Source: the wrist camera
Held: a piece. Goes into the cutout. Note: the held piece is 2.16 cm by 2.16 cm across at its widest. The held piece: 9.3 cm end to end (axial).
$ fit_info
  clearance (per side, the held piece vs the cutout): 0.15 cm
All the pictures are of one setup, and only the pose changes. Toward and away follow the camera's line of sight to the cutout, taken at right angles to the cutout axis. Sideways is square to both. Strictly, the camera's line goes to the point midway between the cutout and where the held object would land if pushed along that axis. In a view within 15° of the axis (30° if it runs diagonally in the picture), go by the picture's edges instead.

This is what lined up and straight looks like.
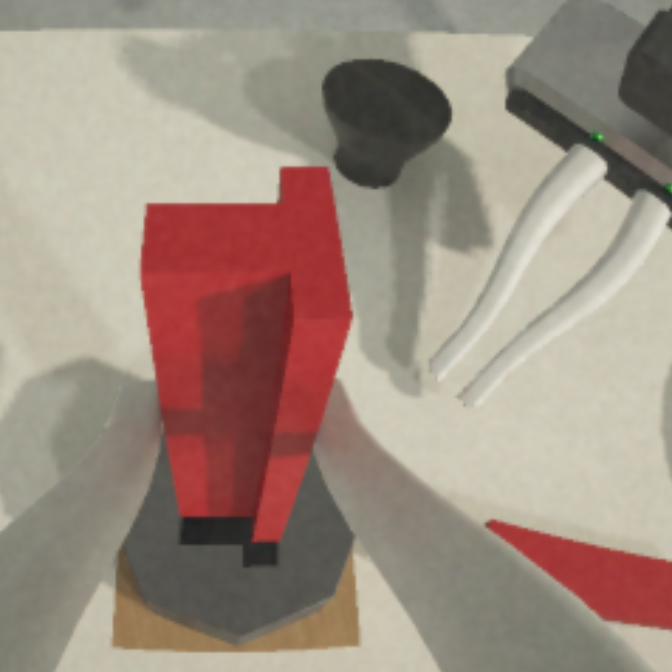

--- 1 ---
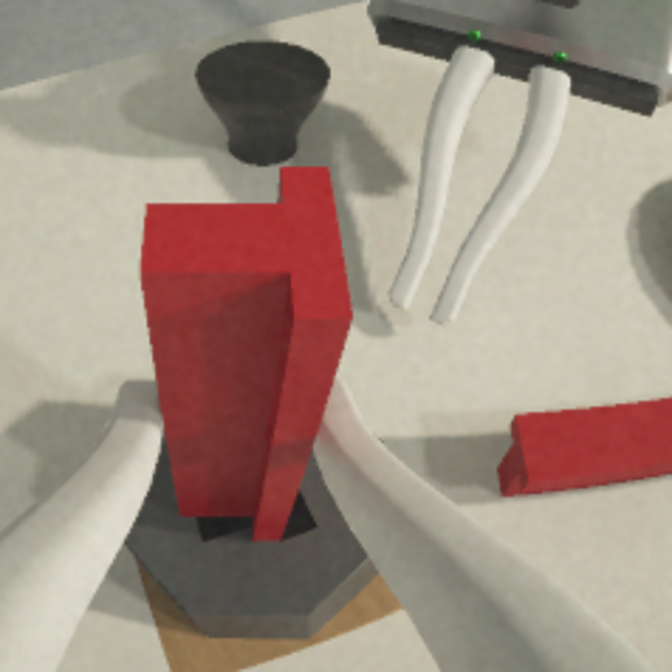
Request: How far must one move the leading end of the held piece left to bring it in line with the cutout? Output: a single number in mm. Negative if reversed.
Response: -3.3
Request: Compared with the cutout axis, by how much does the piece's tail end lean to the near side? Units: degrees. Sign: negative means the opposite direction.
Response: 7
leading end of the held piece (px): (229, 496)
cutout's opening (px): (246, 501)
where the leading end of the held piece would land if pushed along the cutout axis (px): (230, 500)

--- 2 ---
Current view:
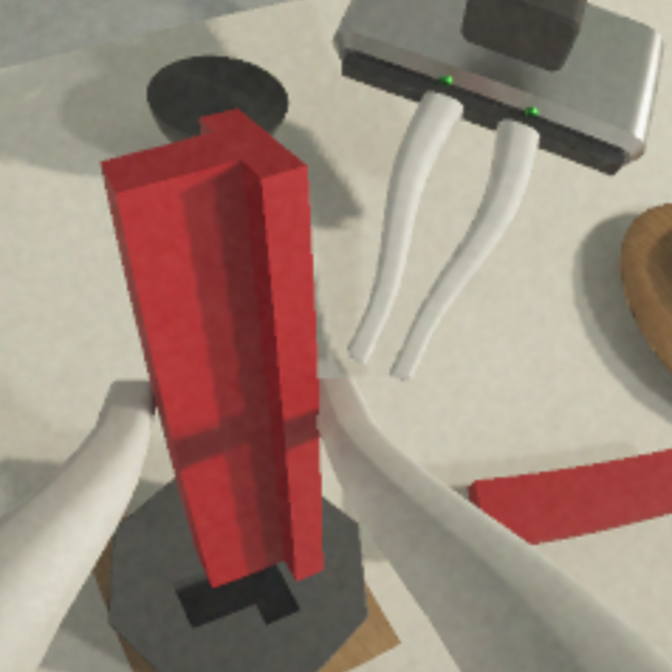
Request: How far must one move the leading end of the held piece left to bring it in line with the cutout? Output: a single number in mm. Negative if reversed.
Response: 4.3
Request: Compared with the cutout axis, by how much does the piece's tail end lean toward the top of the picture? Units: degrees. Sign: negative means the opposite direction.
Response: 18
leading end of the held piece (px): (252, 552)
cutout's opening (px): (230, 587)
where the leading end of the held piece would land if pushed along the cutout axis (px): (248, 569)

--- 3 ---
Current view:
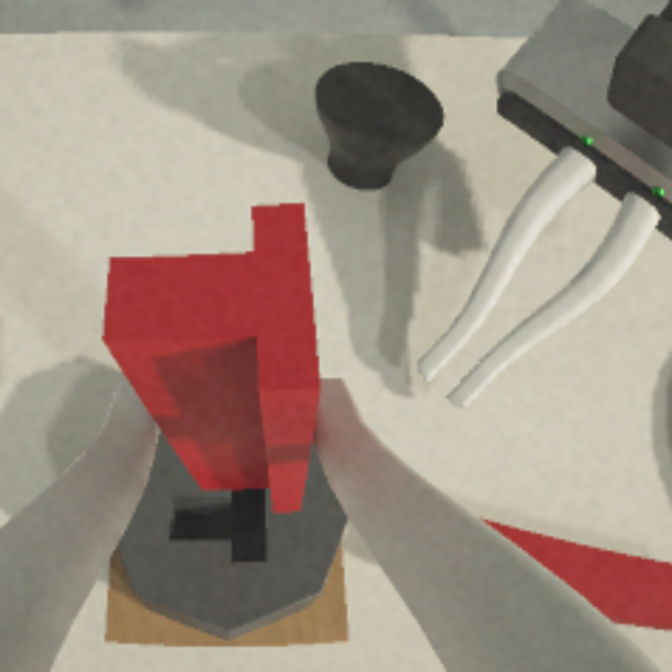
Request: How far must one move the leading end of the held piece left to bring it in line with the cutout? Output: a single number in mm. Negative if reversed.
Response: 6.9
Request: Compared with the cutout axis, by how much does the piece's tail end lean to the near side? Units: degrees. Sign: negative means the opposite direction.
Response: 9
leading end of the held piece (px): (249, 468)
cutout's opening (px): (217, 518)
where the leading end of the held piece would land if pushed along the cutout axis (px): (245, 500)

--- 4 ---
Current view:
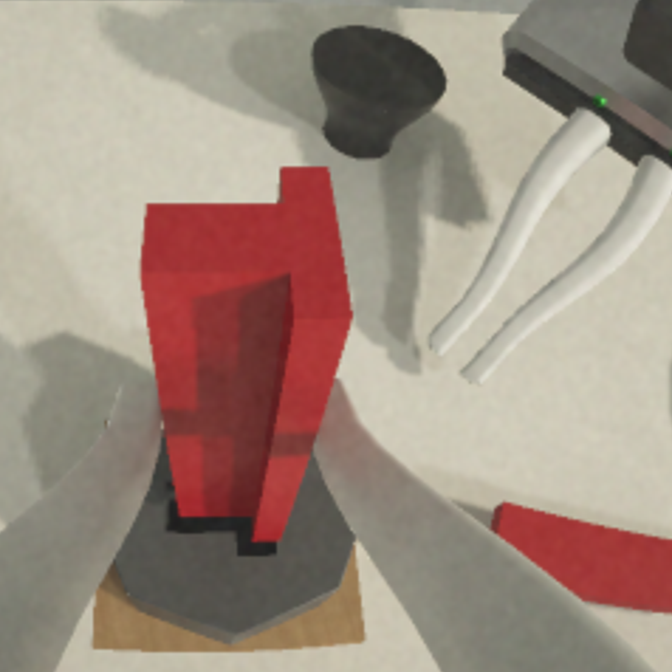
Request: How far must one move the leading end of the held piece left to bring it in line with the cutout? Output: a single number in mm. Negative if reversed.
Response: 1.8
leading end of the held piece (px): (229, 496)
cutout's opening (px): (219, 507)
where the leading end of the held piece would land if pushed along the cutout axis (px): (228, 501)

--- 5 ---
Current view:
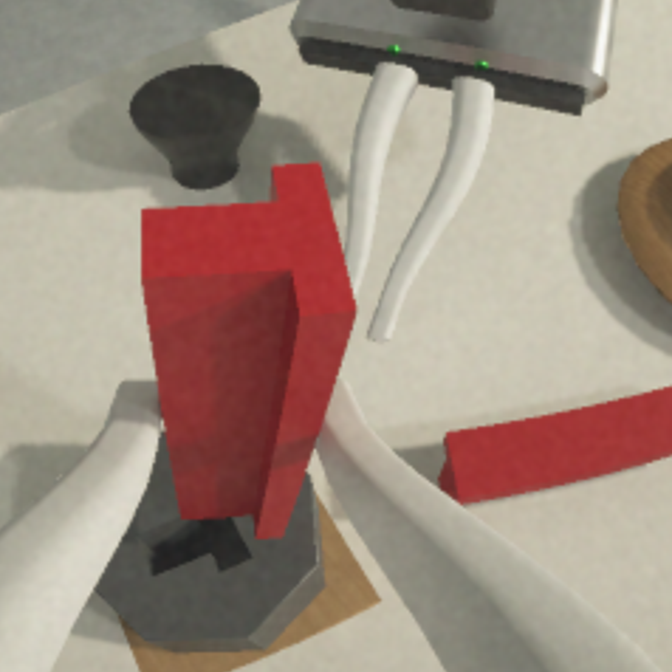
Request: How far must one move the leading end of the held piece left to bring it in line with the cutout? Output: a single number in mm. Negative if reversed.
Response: 13.6
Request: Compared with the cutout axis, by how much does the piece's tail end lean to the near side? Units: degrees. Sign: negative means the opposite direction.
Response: 8
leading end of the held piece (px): (228, 497)
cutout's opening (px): (188, 537)
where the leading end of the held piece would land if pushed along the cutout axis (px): (243, 522)

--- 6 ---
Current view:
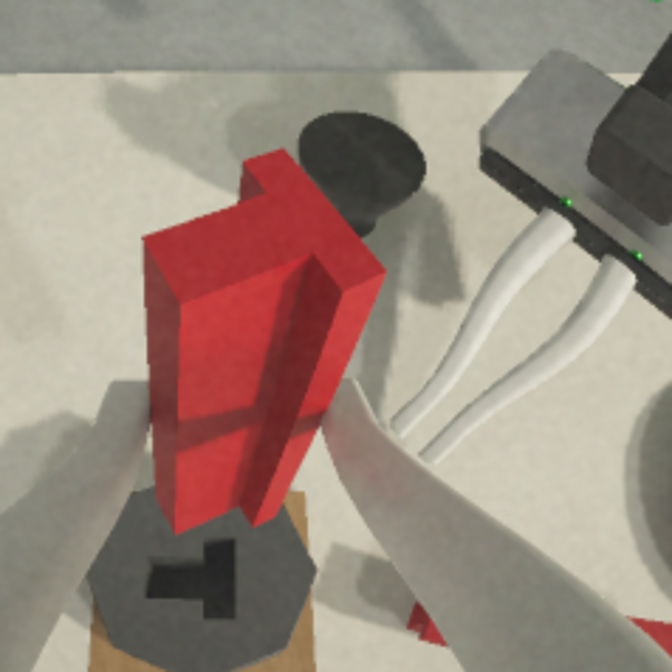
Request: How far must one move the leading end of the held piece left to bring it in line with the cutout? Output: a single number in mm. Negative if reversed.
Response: 5.5
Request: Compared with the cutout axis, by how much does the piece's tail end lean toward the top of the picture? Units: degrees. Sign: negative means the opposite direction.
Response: 0
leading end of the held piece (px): (209, 497)
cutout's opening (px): (190, 578)
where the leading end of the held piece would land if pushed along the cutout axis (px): (211, 541)

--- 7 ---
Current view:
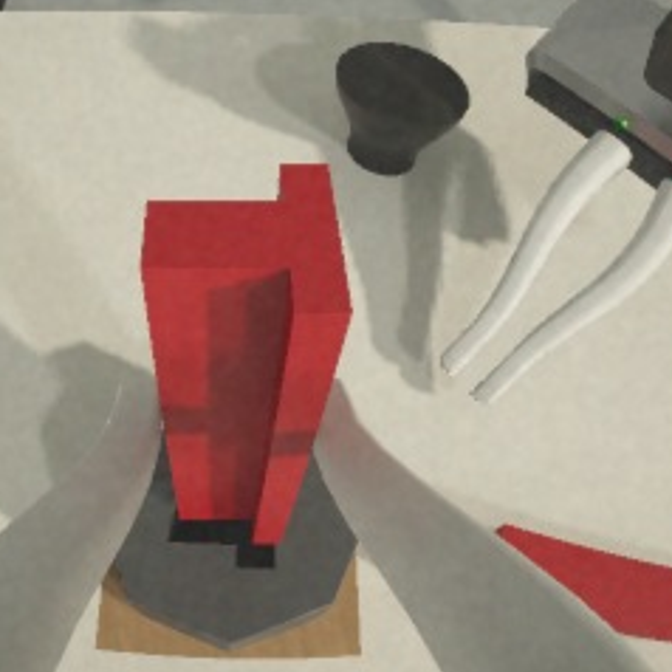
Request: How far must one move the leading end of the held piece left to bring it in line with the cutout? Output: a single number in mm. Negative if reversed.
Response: 1.4
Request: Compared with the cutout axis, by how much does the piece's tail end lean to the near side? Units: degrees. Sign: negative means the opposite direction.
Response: -1
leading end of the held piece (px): (229, 499)
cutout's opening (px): (222, 519)
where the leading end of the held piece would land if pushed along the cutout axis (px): (228, 511)
